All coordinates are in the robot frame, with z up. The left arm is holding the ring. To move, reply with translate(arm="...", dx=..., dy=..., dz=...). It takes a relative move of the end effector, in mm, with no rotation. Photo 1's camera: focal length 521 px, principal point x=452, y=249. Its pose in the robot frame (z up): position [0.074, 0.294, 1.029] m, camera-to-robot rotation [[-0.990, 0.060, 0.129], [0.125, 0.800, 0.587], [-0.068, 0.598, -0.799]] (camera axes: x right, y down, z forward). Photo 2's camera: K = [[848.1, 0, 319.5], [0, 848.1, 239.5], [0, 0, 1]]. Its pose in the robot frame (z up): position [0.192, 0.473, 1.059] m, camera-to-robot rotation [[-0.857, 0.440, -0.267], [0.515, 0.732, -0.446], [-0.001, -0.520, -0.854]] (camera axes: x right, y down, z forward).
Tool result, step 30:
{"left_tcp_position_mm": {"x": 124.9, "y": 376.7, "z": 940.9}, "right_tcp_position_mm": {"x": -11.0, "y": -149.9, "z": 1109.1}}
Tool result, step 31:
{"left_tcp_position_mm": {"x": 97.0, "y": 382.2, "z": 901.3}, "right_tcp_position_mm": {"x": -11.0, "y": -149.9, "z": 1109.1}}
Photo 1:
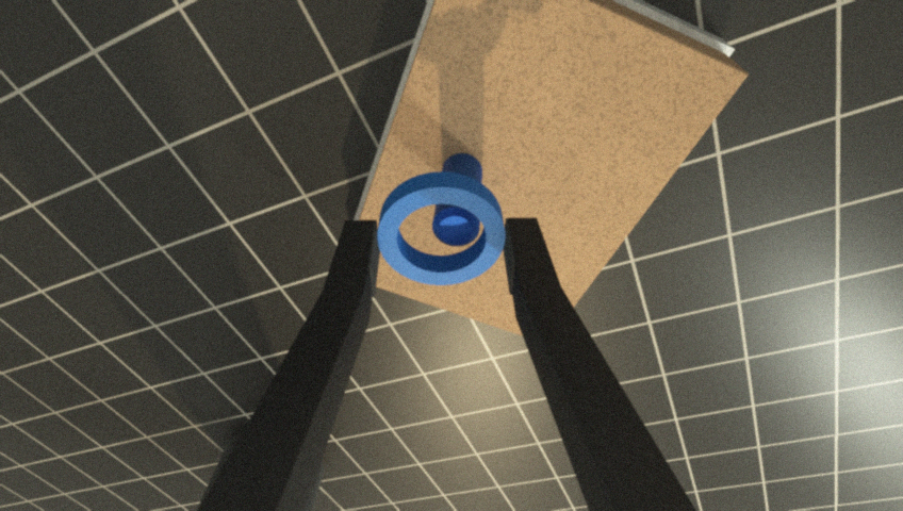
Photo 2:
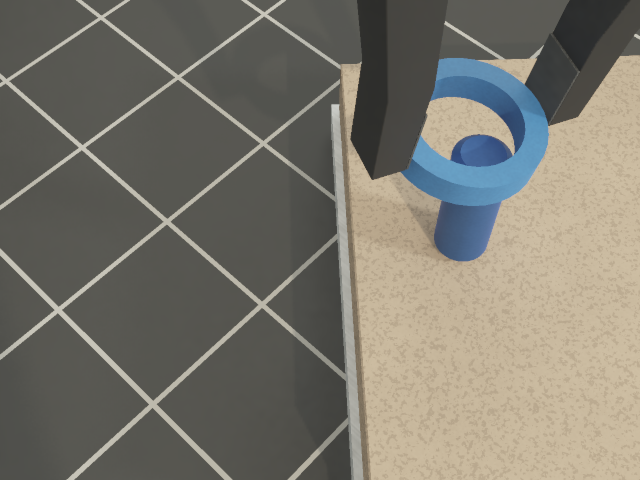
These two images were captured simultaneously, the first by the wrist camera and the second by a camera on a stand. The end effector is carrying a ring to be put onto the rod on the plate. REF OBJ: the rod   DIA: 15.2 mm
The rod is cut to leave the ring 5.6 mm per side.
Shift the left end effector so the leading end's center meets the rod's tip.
translate(arm="left", dx=-3.7, dy=4.8, dz=-2.4)
